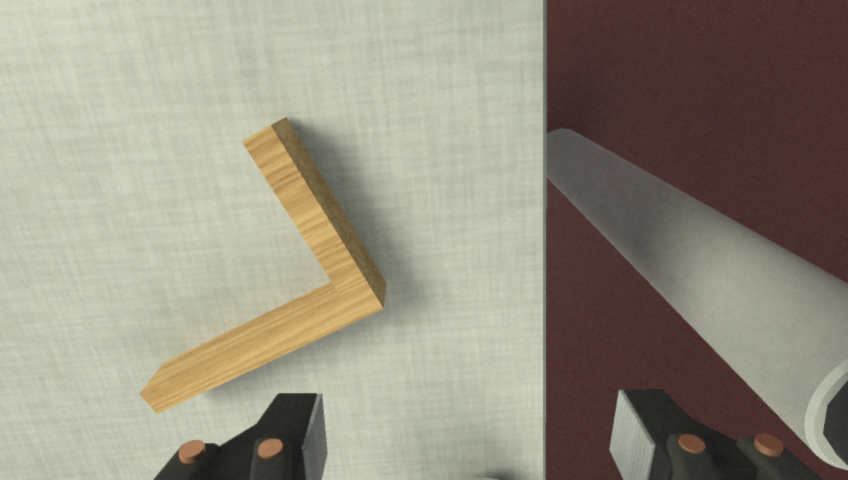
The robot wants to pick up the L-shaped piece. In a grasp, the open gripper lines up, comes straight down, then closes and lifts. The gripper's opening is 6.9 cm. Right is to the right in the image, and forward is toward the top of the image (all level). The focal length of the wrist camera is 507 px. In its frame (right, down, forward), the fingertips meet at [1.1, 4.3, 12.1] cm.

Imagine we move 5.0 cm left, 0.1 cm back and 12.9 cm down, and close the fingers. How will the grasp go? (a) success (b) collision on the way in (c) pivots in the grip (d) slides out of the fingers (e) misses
a

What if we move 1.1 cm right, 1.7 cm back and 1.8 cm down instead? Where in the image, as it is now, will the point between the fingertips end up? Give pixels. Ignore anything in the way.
[501, 425]

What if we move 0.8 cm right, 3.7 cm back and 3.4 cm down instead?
[479, 440]

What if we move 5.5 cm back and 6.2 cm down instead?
[450, 424]

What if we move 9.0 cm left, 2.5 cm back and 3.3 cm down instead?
[172, 414]

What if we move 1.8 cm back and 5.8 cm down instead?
[452, 349]

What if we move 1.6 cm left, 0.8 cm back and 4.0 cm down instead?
[406, 355]
